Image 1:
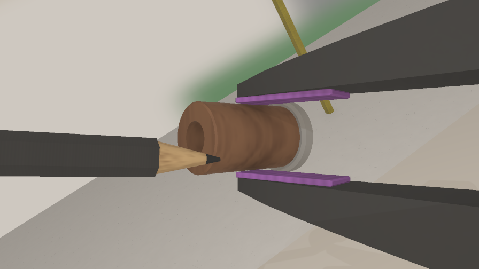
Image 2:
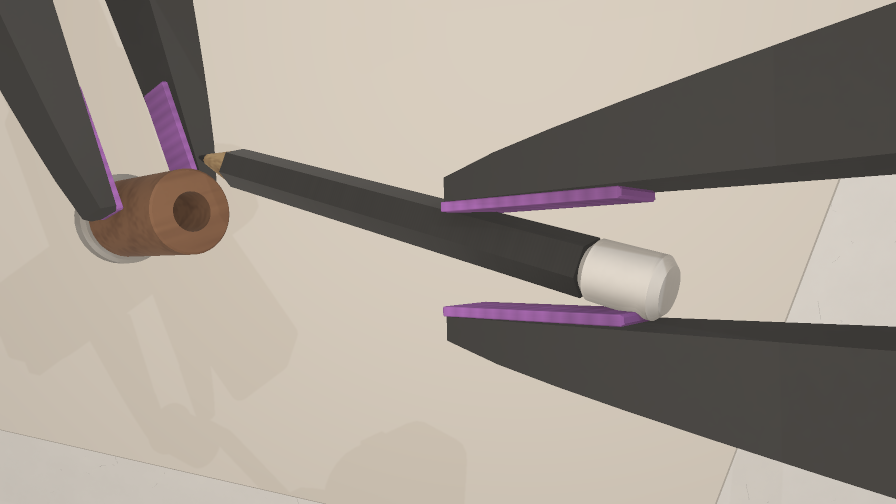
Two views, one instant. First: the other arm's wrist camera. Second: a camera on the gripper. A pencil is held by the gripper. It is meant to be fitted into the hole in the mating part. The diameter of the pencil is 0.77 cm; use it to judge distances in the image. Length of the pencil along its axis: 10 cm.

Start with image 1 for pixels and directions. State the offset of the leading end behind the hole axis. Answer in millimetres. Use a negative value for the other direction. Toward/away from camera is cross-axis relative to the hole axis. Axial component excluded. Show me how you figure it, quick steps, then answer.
Image 1: leading end at [219, 159], hole at [194, 138]
Image 2: leading end at [200, 157], hole at [192, 211]
Let g be the gap along the axis, d the offset away from image 1's camera, and s the offset downward in image 1
s ≈ 5.0 mm
In image 1 it looks -5.2 mm out along the axis: 0.85 g + 0.52 d - 0.02 s = -5.2
In image 2 it looks -10.8 mm across the axis (down is positive): 0.99 d - 0.15 s = -10.8
Solving: g = 0.2 mm, d = -10.2 mm
Answer: -10.2
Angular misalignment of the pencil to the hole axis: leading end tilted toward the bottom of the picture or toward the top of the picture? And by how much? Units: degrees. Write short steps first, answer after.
Leading end at [219, 159]
30 mm back along its center line: [61, 154]
If it were straight, that would be at [65, 170]
The difference has a component of 14.6 px toward the top of the picture
At about 5.95 px/mm, that's 14.6 / 5.95 = 2.5 mm
Its back end leans asin(2.5 / 30) = 5° that way, so its leading end points toward the bottom of the picture
Answer: down, 5°
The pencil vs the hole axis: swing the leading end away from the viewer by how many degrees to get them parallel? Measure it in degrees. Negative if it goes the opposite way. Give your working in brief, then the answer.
If it were straight, the pencil would be seen about 55° from end-on
It's seen about 69° from end-on
Its back end leans 69 - 55 = 14° away from the viewer, so its leading end points toward the viewer
Answer: +14
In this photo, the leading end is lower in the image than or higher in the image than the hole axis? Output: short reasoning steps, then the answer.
Leading end at [219, 159], hole at [194, 138]
Gap along the axis ≈ 0.2 mm
Pushed straight in, it lands at [220, 159]
Its miss has a component of 22.0 px toward the bottom of the picture
Scale that way ≈ 4.45 px/mm
Offset = 22.0 / 4.45 = 4.9 mm
Answer: lower
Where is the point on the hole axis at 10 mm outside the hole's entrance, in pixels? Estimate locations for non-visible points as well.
[155, 139]
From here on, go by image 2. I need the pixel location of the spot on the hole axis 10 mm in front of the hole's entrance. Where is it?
[220, 208]
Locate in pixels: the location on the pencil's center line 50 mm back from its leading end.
[366, 204]
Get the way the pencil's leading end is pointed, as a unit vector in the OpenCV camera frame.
[-0.75, -0.24, 0.61]
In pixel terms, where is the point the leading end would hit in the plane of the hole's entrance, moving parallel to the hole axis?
[199, 157]
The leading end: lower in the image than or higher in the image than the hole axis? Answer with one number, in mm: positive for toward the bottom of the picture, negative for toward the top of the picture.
-10.5
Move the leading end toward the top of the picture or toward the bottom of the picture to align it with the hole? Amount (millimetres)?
down, 10.5 mm
